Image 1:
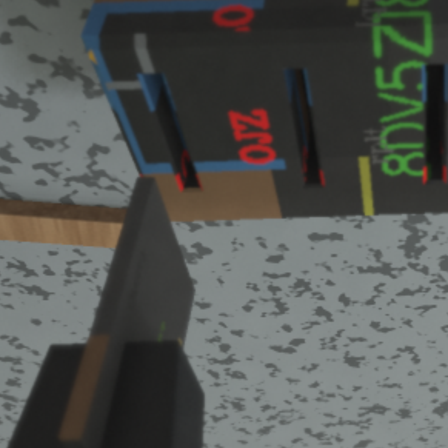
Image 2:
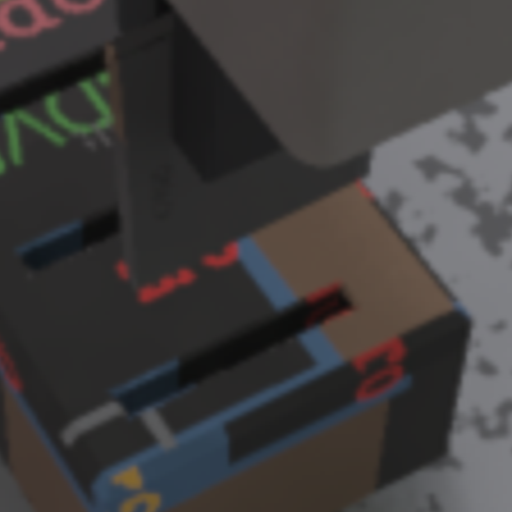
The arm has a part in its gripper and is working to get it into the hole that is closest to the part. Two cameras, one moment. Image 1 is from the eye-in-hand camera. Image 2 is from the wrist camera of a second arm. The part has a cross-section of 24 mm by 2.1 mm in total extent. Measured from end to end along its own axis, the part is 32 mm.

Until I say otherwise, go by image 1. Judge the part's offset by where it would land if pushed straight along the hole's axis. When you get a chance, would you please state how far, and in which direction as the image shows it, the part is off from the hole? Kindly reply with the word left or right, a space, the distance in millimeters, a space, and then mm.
right 2 mm

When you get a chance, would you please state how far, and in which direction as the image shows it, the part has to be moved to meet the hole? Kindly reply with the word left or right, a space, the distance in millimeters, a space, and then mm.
left 2 mm

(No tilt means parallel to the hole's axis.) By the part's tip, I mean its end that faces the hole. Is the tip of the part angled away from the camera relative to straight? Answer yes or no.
yes

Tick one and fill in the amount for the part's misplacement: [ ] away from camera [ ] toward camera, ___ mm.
Away from camera, 1 mm

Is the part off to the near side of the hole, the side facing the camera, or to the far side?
far
